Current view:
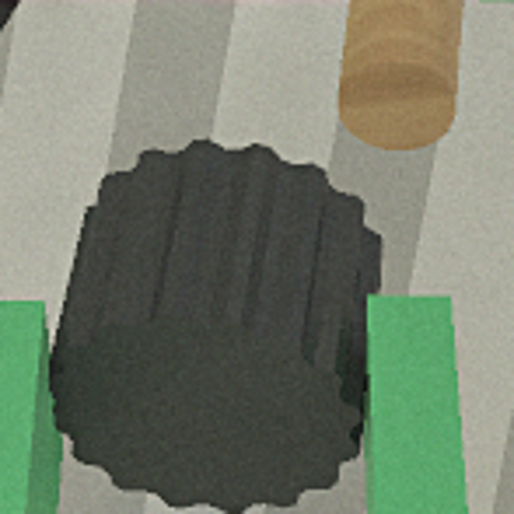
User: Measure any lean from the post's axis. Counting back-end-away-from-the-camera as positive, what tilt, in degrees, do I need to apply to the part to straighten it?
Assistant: -3 degrees

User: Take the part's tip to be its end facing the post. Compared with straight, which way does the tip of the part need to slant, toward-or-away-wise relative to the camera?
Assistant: Away from the camera

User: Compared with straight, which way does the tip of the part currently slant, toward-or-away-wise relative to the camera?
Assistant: Toward the camera

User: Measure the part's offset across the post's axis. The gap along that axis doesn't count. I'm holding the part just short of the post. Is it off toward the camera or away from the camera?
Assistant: It's off away from the camera.

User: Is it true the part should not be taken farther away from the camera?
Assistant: Yes

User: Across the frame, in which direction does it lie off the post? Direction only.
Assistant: left
